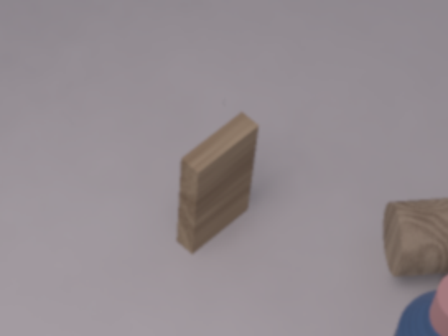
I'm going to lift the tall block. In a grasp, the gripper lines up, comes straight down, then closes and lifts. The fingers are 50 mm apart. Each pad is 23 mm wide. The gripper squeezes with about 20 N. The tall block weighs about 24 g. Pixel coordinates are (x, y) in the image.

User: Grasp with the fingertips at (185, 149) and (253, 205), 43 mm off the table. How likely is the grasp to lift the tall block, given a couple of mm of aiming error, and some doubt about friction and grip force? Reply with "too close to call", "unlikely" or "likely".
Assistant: likely
